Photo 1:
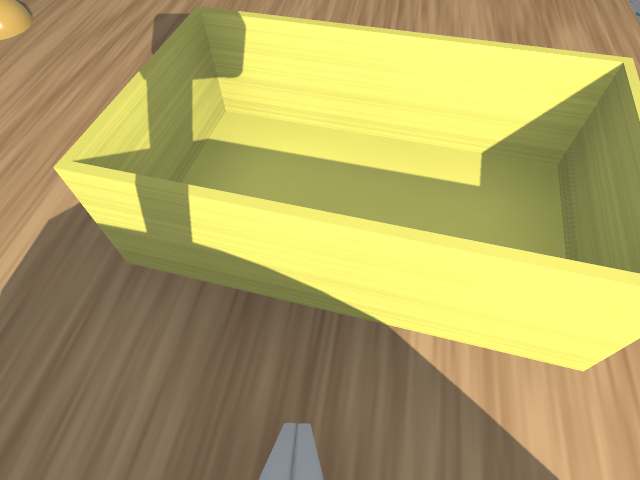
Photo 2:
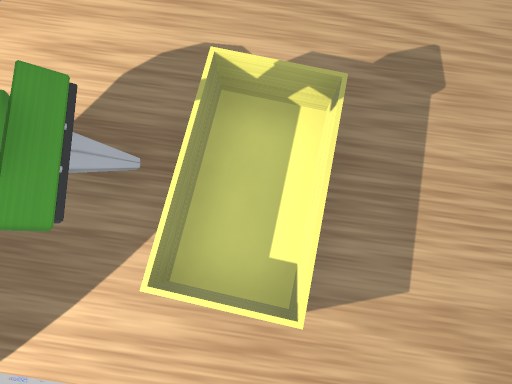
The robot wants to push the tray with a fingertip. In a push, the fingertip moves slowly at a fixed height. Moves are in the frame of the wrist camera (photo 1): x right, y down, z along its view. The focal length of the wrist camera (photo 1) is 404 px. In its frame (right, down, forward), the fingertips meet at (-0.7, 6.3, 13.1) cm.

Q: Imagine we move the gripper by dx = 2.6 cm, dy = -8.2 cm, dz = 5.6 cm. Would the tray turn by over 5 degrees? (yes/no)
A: no

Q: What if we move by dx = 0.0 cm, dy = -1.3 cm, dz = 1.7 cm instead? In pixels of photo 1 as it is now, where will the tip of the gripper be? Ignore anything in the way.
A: (300, 375)

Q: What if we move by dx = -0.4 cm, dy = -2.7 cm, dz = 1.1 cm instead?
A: (289, 341)

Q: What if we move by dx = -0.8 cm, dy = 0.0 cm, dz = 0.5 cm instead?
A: (273, 425)
